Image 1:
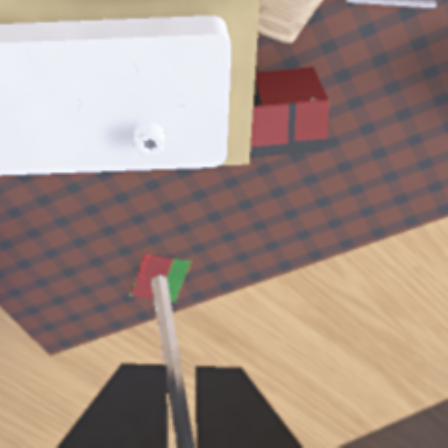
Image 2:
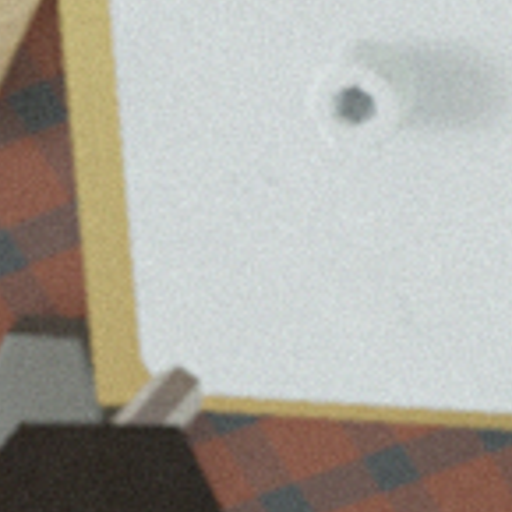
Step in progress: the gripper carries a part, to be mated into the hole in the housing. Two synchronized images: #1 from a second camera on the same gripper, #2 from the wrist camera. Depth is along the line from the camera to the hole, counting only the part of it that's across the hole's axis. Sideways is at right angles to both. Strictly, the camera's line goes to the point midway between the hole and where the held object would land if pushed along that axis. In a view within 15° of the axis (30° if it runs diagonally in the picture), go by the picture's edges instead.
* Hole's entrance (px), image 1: [149, 145]
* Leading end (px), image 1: [158, 279]
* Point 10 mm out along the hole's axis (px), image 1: [150, 175]
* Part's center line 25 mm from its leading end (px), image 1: [182, 426]
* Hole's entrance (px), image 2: [355, 107]
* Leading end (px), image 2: [180, 387]
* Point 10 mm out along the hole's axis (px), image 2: [317, 174]
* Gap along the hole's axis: 36.2 mm
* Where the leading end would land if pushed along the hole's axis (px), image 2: [348, 96]
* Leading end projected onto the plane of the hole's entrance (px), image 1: [151, 148]

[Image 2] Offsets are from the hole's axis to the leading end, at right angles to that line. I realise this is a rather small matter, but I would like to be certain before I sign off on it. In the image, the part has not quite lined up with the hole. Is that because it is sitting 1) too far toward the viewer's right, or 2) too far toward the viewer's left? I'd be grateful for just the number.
2

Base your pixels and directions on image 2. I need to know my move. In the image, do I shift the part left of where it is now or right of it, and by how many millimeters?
Right of it, 0.9 mm

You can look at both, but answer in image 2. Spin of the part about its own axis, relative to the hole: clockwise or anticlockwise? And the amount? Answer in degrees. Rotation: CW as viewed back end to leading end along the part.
0°

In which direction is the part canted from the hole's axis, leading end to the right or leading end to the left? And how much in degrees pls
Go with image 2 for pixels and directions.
Right, 7°
